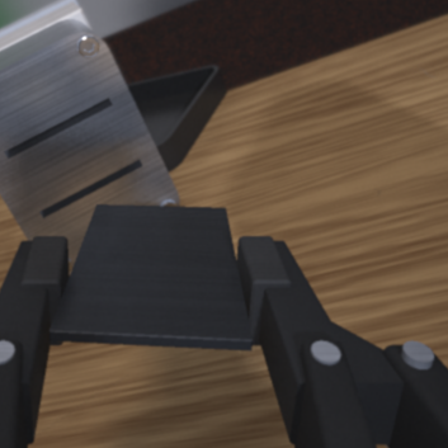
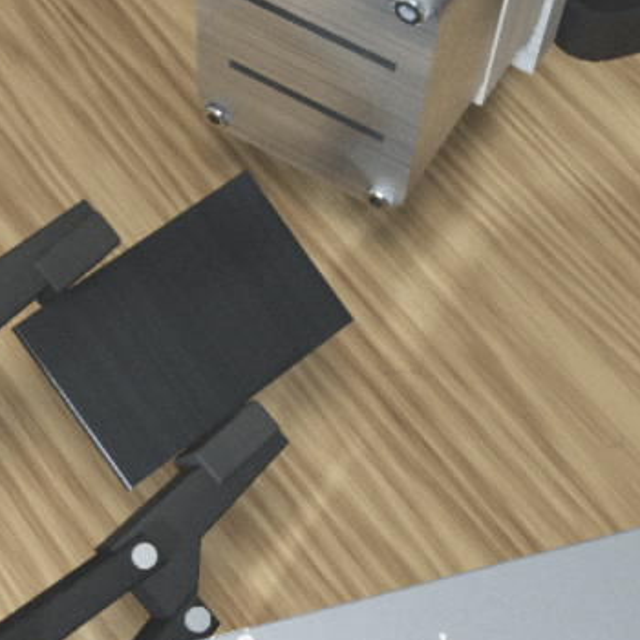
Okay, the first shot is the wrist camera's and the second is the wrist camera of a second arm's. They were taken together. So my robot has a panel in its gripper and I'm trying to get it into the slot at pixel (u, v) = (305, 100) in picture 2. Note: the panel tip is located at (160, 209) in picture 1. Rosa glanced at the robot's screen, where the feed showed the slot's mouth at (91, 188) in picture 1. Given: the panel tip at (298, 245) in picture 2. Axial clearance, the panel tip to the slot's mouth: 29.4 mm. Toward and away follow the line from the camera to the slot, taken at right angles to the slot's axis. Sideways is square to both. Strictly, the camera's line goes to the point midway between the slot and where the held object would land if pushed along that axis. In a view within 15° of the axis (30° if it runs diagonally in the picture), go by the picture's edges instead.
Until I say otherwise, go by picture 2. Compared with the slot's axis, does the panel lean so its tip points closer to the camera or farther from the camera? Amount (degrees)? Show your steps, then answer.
If it were straight, the panel would be seen about 63° from end-on
It's seen about 58° from end-on
Its back end leans 63 - 58 = 5° closer to the camera, so its tip points farther from the camera
So: Farther, 5 deg
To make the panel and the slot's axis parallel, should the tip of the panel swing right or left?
Left
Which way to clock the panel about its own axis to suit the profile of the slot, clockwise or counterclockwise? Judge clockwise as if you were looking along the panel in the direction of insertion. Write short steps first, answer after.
Across its tip, its midline runs from (244, 170) to (352, 321)
Matched to the slot, that would run from (234, 190) to (365, 303)
So it's rolled about 24° clockwise
So: Counterclockwise
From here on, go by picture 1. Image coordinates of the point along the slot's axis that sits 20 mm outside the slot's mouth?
(101, 215)
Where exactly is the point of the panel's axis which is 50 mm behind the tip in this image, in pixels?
(151, 310)
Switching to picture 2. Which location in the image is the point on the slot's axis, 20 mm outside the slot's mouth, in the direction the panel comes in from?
(254, 170)
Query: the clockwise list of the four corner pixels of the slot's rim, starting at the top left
(228, 58), (384, 136), (383, 143), (228, 66)
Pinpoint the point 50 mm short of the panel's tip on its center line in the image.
(110, 380)
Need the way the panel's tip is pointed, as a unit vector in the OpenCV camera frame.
[0.74, -0.53, 0.42]
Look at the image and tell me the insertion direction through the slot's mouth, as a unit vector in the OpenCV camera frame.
[0.55, -0.76, 0.35]
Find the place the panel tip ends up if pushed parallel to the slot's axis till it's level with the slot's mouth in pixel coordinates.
(372, 140)
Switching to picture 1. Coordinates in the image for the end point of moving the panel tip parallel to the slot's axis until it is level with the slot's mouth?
(137, 170)
